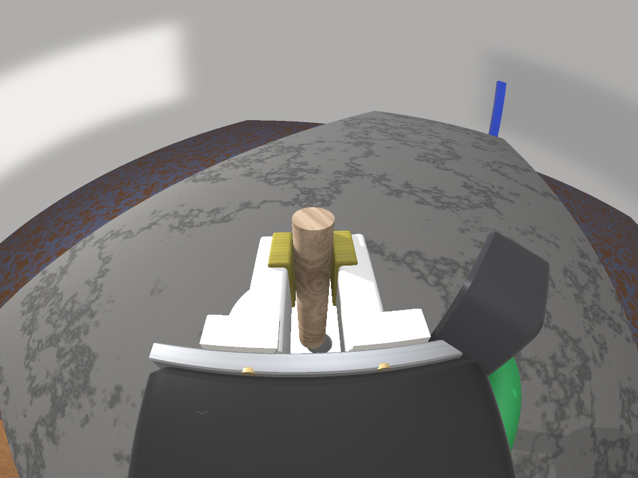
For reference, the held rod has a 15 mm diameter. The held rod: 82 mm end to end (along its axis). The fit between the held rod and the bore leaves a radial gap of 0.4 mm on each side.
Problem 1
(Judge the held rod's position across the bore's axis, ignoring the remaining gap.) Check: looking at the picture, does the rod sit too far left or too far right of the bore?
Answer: Too far left
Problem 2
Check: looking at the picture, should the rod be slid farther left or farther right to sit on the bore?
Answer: Farther right
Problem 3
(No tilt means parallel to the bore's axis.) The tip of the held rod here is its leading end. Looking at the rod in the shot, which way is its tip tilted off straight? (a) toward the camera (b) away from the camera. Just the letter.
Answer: b
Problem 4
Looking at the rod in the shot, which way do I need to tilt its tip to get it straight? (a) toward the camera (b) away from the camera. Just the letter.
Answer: a
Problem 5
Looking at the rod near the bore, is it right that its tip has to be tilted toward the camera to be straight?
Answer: Yes
